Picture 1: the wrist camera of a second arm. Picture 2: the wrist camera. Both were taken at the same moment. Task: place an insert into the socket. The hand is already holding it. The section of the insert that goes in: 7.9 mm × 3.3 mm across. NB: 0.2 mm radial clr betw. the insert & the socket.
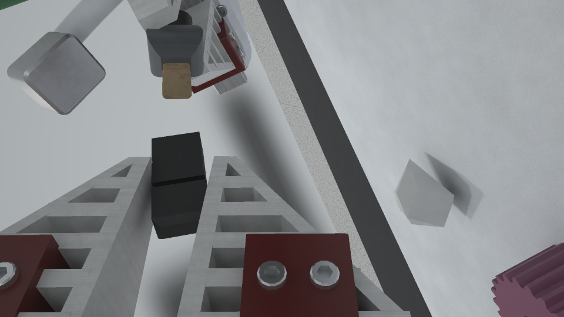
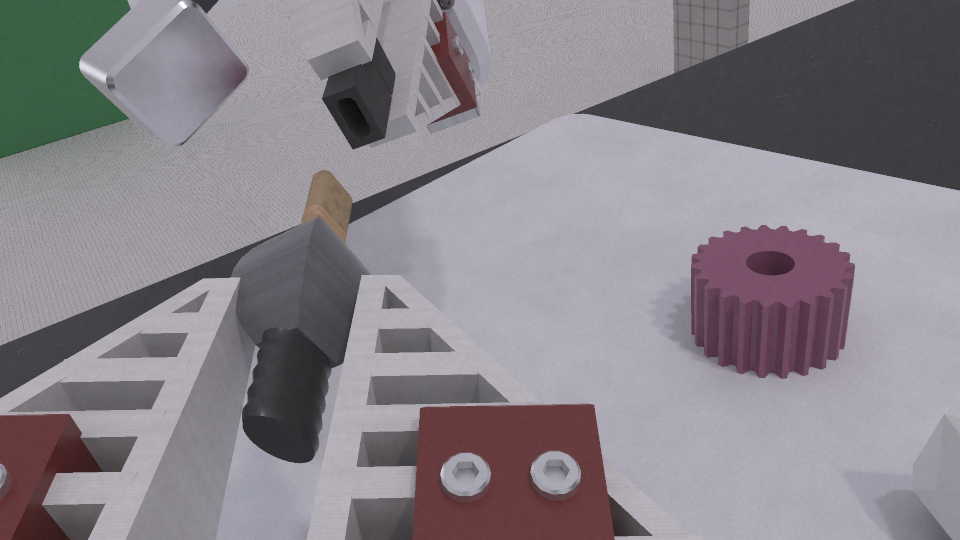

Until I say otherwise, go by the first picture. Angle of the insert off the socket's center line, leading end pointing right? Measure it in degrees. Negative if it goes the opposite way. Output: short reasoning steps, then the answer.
Leading end at (177, 94)
30 mm back along its center line: (176, 41)
If it were straight, that would be at (173, 41)
The difference has a component of 2.6 px right
At about 3.19 px/mm, that's 2.6 / 3.19 = 0.8 mm
Its back end leans asin(0.8 / 30) = 2° that way, so its leading end points left
Answer: -2
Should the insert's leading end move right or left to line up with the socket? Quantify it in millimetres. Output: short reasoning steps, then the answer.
Leading end at (177, 94), socket at (178, 145)
Gap along the axis ≈ 19.4 mm
Pushed straight in, it lands at (180, 140)
Its miss has a component of 2.3 px right
Scale that way ≈ 4.23 px/mm
Offset = 2.3 / 4.23 = 0.5 mm
Answer: Left, 0.5 mm
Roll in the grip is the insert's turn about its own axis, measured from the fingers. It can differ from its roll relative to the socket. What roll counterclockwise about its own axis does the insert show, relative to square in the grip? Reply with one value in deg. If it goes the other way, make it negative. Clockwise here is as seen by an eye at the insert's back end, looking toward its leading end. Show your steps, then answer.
Across its leading end, its midline runs from (162, 94) to (191, 94)
Square in the fingers, that would run from (164, 100) to (189, 88)
So it's rolled about 28° counterclockwise
Answer: 28
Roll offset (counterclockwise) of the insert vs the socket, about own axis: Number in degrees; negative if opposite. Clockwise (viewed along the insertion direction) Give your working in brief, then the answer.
Across its leading end, its midline runs from (162, 94) to (191, 94)
Matched to the socket, that would run from (162, 96) to (191, 92)
So it's rolled about 7° counterclockwise
Answer: 7
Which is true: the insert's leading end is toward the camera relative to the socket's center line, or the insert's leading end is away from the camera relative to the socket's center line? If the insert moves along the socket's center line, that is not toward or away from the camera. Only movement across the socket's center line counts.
Toward
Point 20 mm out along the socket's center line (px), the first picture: (175, 97)
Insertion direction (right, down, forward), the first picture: [0.21, 0.68, -0.71]
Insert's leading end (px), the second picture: (333, 188)
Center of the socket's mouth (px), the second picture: (354, 118)
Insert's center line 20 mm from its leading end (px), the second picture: (314, 275)
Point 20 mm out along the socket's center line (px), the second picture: (338, 184)
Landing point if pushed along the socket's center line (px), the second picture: (348, 124)
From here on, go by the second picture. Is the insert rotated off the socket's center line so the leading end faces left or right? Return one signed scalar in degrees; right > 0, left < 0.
-1
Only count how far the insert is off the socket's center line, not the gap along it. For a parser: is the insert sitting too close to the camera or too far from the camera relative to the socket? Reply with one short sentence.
It is too far from the camera.
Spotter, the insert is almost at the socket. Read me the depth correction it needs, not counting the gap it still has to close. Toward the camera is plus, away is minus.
+1.5 mm
